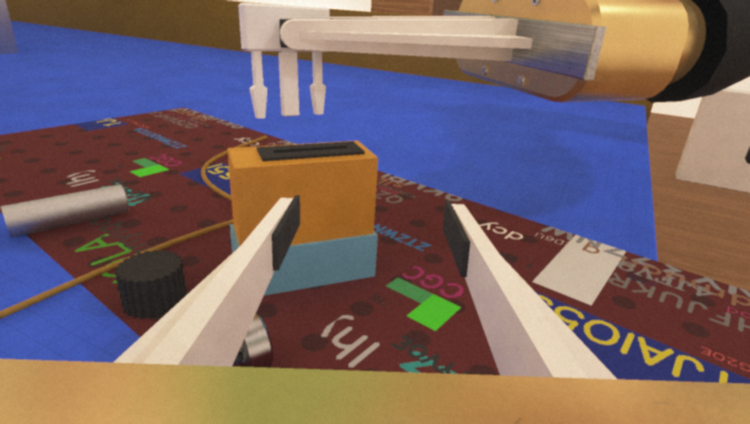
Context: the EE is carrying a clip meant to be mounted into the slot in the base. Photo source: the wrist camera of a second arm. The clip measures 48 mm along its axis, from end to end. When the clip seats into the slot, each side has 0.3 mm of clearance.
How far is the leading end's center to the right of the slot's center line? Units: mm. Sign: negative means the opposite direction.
-10

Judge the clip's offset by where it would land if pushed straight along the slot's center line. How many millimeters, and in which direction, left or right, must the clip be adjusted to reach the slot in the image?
10 mm, right

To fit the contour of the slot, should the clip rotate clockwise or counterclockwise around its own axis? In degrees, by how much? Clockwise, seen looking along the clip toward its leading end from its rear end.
10 degrees clockwise

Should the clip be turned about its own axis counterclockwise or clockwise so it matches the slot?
clockwise

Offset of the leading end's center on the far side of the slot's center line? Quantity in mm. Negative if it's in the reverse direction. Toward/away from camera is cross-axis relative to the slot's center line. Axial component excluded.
0

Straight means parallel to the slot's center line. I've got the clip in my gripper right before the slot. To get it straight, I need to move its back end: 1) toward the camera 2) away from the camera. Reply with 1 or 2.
1

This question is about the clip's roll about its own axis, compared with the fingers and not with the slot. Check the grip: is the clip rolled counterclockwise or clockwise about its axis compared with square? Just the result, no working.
counterclockwise
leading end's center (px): (290, 115)
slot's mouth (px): (311, 149)
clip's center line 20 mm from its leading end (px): (288, 71)
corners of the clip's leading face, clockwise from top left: (254, 117), (320, 112), (323, 114), (257, 118)
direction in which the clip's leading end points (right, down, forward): [-0.02, 0.94, 0.34]
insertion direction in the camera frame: [-0.06, 0.91, 0.42]
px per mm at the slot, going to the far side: 0.6

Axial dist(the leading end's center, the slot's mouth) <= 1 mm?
no
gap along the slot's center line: 16 mm
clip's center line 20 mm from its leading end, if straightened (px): (289, 71)
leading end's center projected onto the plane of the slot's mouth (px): (291, 149)
